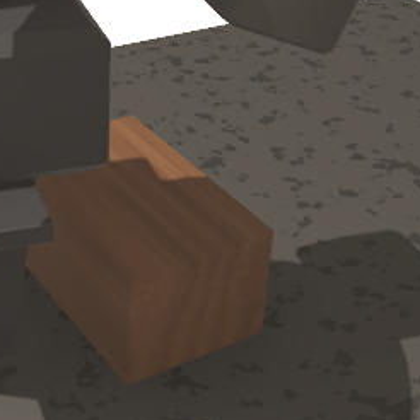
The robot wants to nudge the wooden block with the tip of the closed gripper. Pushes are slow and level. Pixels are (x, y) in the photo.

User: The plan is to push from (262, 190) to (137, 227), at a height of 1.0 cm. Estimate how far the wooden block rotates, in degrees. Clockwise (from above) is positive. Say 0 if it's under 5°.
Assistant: -13
